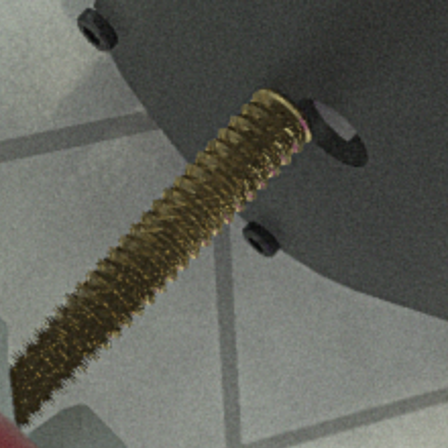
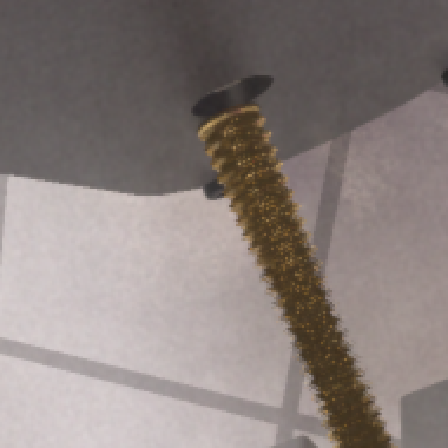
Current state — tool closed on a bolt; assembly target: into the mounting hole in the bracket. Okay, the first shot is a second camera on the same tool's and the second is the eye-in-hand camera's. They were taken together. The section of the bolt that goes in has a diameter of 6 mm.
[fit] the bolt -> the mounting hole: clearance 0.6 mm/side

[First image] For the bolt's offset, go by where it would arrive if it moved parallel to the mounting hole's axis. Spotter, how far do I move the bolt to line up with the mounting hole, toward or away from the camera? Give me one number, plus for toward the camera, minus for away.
+2.7 mm

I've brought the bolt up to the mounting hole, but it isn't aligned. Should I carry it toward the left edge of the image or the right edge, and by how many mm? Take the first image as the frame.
The right edge, 3.7 mm

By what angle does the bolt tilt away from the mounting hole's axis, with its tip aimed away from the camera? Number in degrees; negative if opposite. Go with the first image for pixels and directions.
-1

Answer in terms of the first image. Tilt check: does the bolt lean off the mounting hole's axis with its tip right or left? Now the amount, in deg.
0°
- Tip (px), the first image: (286, 112)
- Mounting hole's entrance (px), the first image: (331, 133)
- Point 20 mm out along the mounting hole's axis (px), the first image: (150, 324)
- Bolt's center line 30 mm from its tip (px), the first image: (25, 387)
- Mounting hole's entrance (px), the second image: (232, 96)
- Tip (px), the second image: (227, 117)
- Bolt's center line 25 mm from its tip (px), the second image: (340, 390)
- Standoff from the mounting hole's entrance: 0.2 mm
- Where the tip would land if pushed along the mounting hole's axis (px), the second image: (226, 114)
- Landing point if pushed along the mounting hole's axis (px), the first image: (288, 110)

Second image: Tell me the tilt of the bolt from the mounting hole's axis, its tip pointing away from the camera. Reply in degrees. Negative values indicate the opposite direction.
-1

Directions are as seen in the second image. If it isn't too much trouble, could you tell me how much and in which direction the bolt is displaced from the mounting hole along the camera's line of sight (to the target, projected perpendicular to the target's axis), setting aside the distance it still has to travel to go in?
4.4 mm away from the camera

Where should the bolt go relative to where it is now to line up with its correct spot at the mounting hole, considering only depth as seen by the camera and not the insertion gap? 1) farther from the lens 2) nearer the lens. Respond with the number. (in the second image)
2
